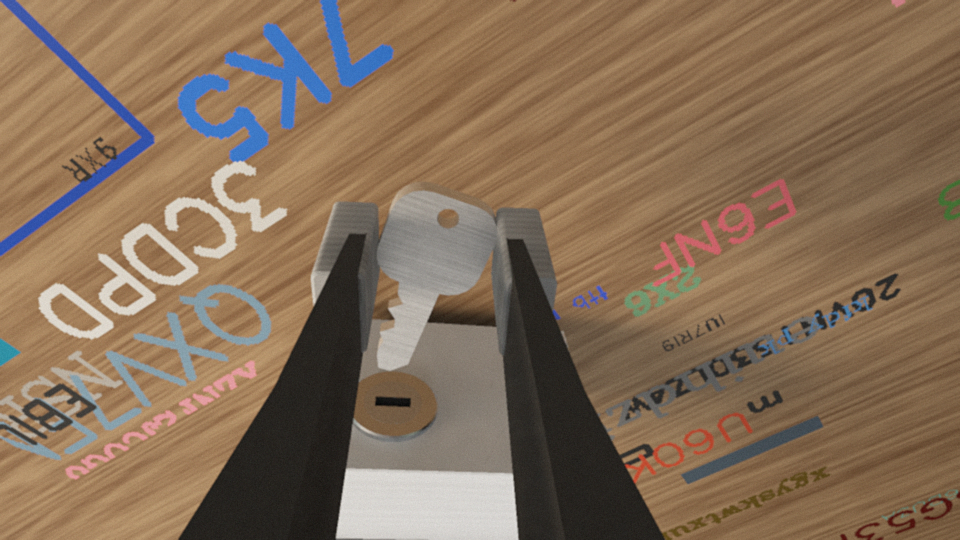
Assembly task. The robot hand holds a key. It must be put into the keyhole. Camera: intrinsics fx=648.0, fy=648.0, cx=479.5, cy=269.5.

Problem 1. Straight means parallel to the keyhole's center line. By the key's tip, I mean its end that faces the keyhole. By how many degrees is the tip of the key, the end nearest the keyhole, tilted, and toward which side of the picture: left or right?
14° to the left
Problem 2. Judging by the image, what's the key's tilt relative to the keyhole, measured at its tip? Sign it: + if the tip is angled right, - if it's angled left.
-14°
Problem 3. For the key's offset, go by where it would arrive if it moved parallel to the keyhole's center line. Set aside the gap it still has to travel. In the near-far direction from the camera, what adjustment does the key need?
Move it farther from the camera.
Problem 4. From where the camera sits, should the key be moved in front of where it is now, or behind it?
behind
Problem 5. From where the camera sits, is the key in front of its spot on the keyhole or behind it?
in front
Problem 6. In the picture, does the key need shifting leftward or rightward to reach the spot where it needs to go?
It needs shifting rightward.
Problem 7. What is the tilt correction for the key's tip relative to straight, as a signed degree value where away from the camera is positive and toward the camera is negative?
+2°
